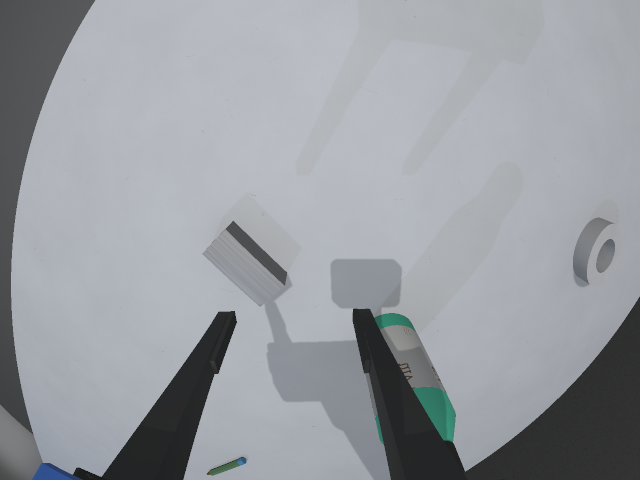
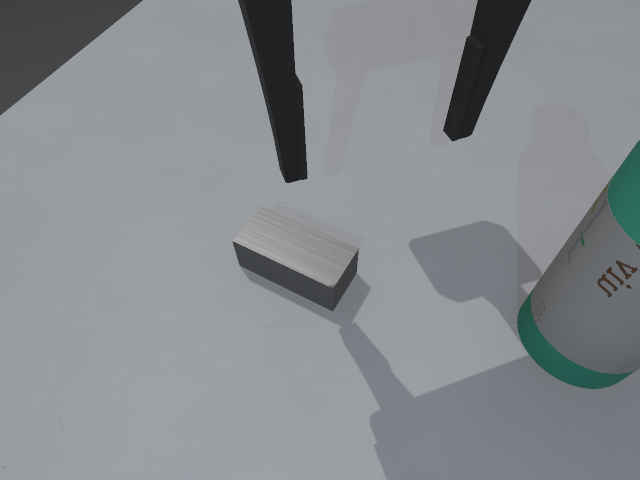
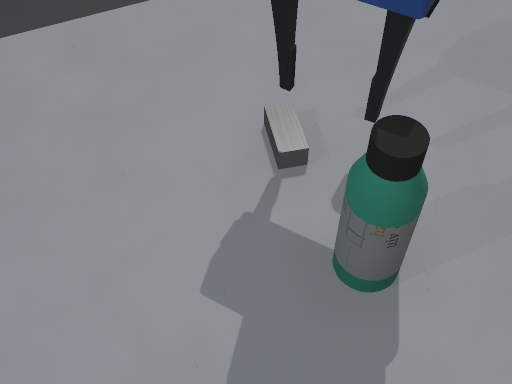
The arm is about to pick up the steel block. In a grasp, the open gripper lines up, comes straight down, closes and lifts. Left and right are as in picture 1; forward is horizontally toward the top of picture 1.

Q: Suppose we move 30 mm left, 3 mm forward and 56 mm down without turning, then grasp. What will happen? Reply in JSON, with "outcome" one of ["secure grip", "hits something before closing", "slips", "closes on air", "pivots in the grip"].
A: {"outcome": "secure grip"}

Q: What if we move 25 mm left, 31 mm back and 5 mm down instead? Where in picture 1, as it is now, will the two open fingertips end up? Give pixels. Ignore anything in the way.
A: [201, 357] and [298, 360]

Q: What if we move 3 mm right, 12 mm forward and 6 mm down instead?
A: [241, 286] and [358, 284]

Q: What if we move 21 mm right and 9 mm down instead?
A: [283, 306] and [393, 302]

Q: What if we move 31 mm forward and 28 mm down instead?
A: [241, 232] and [347, 228]
